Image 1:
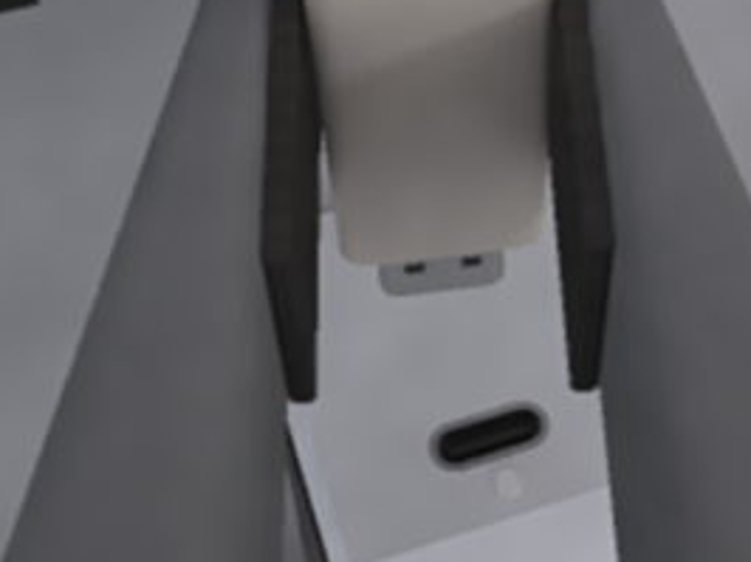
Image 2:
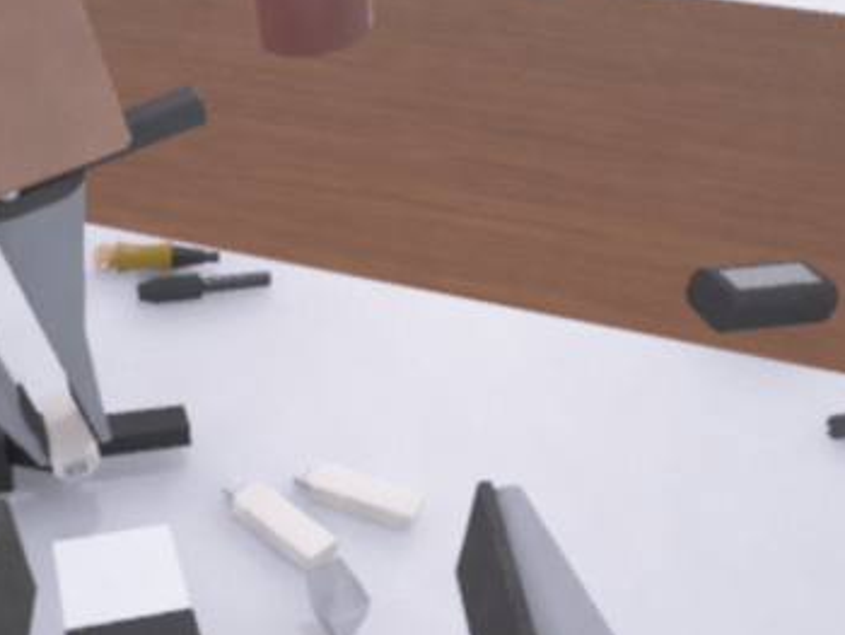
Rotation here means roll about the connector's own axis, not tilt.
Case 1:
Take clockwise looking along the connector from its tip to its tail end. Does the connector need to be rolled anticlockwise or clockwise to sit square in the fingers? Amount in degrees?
5 deg anticlockwise
